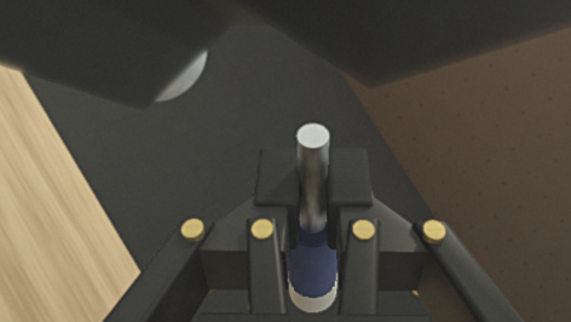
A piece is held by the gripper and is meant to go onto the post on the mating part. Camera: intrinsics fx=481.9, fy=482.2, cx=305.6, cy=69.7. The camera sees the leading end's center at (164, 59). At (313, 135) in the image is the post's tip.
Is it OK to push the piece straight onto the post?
No. Swing the piece's back end 16 degrees right and 26 degrees away from the camera, pivoting on its leading end. Move the piece 27 mm right and 8 mm away from the camera. Then guide it straight on.
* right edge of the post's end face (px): (328, 133)
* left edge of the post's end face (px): (297, 137)
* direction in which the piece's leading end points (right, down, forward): [0.21, 0.37, 0.90]
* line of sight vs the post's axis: 43 degrees
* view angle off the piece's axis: 37 degrees
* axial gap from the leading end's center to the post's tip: 32 mm
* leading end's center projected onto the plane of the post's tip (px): (194, 180)
